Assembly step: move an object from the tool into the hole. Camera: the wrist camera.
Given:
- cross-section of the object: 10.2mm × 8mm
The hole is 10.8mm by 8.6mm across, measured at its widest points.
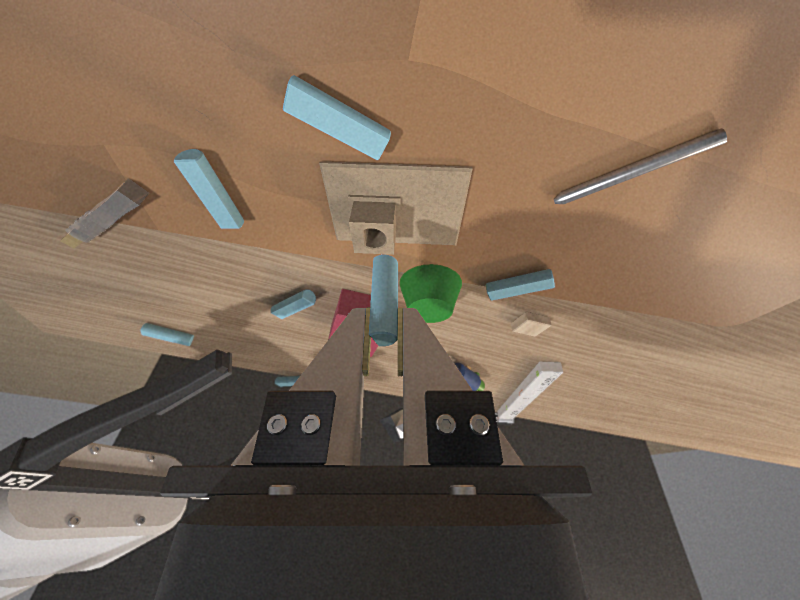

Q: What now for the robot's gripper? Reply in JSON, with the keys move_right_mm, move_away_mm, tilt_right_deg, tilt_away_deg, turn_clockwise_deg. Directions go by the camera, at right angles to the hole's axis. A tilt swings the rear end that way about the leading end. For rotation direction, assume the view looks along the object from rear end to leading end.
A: {"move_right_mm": -5.8, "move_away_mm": 1.2, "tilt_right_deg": -4, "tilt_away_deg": 0, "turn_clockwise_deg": 17}

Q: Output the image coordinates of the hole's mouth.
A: (372, 239)

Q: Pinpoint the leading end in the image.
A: (384, 262)

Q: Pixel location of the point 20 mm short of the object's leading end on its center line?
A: (382, 307)

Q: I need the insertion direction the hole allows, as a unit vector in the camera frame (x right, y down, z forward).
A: [0.06, -0.82, 0.56]

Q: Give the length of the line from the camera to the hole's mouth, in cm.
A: 12.8 cm

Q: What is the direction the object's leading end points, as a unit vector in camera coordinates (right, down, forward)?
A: [0.00, -0.83, 0.55]

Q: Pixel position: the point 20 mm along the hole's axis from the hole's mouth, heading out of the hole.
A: (366, 278)

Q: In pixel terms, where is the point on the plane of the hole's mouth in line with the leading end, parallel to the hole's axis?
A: (387, 239)

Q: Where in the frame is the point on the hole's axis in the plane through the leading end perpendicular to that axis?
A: (369, 262)
